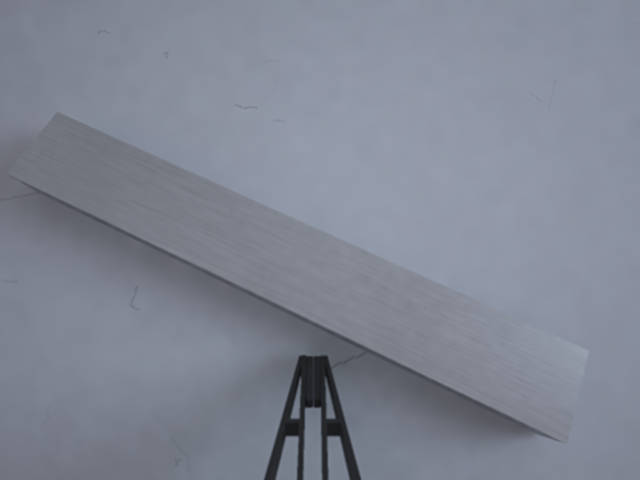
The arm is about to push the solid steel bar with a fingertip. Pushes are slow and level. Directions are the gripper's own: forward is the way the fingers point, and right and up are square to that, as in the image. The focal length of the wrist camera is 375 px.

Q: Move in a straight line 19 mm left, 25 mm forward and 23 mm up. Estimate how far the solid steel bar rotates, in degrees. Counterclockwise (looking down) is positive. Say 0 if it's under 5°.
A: 0

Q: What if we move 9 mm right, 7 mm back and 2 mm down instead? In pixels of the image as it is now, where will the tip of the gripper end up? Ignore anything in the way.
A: (340, 381)
